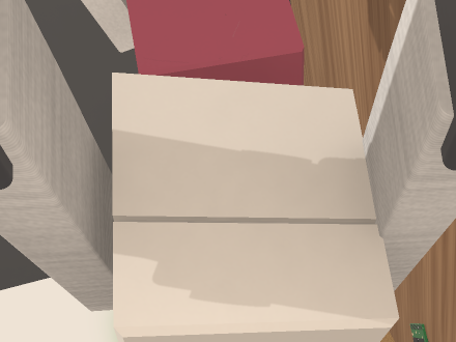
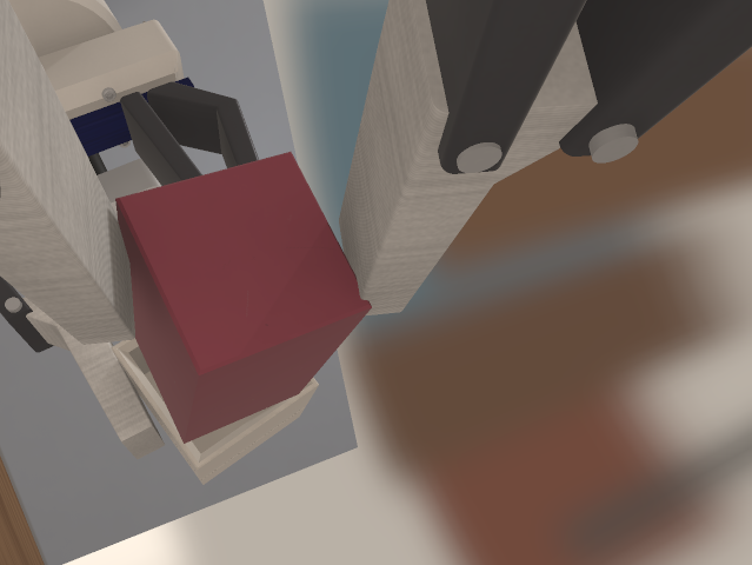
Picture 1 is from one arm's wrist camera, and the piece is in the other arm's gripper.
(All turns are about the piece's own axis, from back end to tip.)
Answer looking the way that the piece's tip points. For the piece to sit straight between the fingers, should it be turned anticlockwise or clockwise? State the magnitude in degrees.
Clockwise, 19°
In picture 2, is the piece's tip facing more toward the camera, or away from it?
Away
